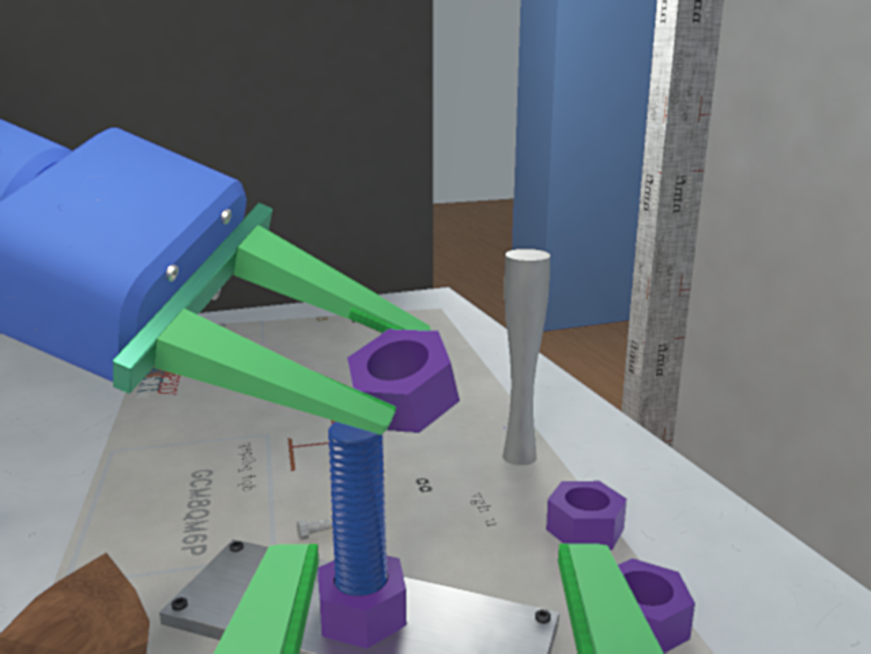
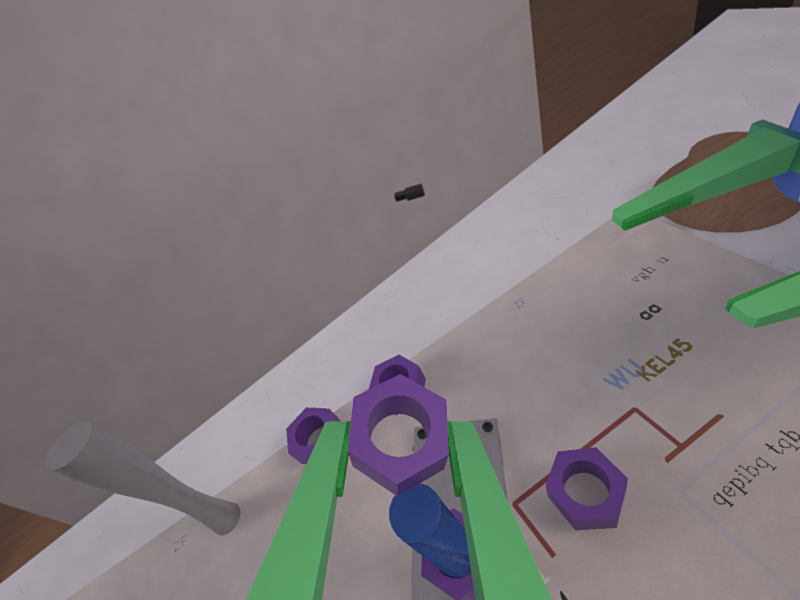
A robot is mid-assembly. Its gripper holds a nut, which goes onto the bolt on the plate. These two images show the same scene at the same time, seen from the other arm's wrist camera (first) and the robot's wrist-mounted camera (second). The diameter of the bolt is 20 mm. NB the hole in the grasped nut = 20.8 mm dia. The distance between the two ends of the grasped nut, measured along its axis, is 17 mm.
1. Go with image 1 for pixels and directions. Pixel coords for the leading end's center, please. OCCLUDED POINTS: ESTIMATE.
(408, 398)
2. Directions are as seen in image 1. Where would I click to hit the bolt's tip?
(355, 428)
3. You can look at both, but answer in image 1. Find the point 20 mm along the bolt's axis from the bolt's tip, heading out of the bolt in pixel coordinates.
(353, 375)
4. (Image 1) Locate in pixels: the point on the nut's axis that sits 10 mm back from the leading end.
(402, 376)
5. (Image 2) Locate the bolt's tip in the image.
(413, 510)
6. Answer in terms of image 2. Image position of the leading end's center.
(399, 441)
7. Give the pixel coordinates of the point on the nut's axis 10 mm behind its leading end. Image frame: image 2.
(399, 432)
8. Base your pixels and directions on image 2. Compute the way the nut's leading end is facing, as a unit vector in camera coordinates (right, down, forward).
[0.00, 0.60, 0.80]
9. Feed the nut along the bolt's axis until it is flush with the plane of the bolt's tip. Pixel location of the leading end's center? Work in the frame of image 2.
(410, 456)
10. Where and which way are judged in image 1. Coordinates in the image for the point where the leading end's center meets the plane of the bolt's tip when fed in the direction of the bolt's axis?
(409, 434)
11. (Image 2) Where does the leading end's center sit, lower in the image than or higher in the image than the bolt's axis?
Higher
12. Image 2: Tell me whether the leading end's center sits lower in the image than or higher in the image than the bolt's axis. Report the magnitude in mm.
20 mm higher
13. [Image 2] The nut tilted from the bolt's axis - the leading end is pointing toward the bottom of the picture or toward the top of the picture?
Up
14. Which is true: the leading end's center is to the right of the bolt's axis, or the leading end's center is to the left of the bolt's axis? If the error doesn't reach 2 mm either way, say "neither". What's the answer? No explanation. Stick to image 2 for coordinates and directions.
neither
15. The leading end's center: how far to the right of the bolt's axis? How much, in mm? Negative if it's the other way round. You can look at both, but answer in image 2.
-1
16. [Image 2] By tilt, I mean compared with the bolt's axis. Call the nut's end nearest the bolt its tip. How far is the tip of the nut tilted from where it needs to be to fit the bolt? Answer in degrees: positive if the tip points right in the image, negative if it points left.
-19°
